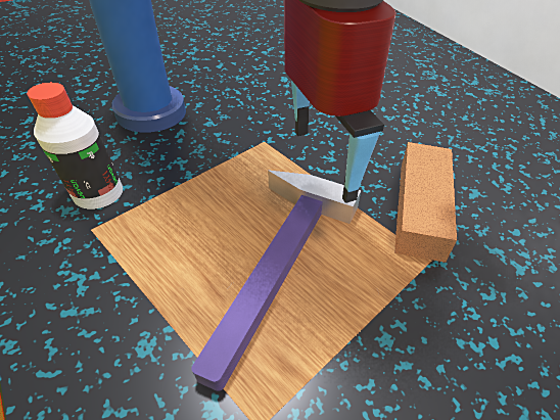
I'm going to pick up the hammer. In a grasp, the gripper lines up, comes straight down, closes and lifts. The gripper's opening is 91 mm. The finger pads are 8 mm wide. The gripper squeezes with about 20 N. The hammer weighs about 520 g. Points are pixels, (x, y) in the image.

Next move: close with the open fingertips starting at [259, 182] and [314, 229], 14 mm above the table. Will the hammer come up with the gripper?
Yes.
